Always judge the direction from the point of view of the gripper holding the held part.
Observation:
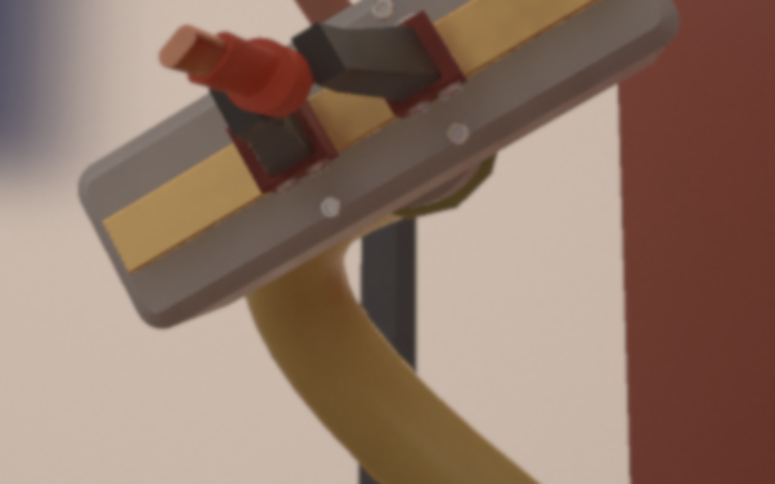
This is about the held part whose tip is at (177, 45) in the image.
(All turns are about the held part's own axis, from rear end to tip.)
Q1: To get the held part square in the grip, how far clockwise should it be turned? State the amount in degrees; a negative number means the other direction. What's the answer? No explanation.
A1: -19
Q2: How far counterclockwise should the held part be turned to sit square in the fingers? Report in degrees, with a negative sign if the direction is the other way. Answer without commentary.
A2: 19
